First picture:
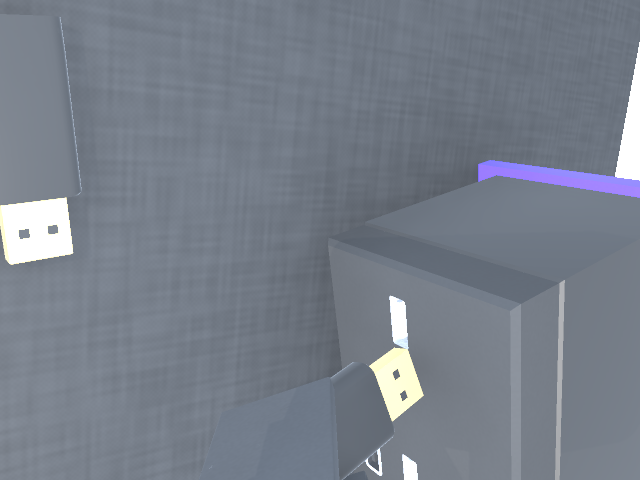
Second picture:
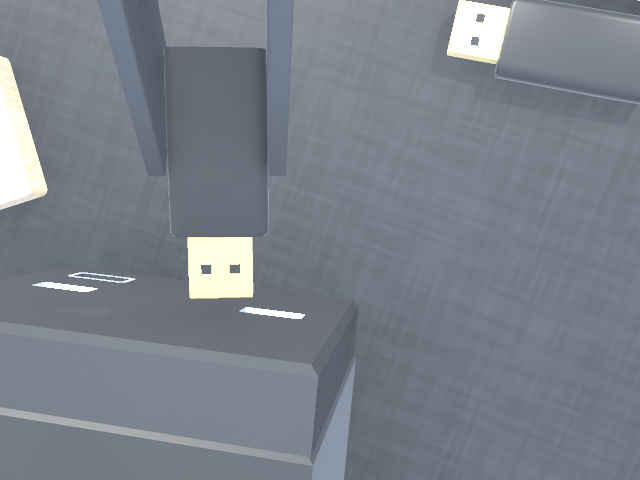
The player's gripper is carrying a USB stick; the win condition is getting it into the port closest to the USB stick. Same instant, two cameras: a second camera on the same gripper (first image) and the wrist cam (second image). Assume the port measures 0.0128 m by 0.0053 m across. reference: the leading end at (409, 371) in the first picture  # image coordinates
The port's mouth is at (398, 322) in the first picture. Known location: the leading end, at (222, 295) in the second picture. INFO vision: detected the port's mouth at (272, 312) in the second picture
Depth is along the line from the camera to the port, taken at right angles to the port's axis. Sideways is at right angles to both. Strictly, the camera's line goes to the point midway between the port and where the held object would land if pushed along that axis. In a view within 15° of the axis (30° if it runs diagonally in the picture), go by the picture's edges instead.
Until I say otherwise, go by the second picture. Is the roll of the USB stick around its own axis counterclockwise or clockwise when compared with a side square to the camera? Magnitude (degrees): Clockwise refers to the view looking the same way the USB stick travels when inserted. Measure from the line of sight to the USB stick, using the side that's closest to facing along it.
4° clockwise
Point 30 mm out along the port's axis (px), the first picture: (294, 373)
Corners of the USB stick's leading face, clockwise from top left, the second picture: (191, 293), (253, 291), (253, 297), (189, 299)
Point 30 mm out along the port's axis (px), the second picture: (285, 164)
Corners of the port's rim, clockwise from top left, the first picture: (389, 295), (404, 301), (408, 350), (393, 342)
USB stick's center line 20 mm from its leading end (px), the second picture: (219, 192)
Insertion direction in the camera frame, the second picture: [-0.09, 0.99, 0.09]
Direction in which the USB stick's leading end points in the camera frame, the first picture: [0.73, -0.37, 0.58]

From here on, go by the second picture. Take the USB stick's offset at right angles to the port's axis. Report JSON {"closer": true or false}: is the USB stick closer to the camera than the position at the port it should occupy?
{"closer": true}

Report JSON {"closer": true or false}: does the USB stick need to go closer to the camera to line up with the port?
{"closer": false}
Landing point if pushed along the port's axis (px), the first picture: (420, 365)

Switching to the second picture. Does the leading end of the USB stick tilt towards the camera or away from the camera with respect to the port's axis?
Away
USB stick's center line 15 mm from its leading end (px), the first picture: (364, 405)

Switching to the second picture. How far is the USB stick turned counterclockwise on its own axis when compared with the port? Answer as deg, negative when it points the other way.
15

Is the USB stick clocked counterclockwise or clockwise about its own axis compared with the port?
Counterclockwise
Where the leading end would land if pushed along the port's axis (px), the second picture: (220, 313)

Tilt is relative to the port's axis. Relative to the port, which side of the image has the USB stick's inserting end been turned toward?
Right

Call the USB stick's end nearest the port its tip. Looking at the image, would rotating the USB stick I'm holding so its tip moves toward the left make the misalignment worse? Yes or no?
No
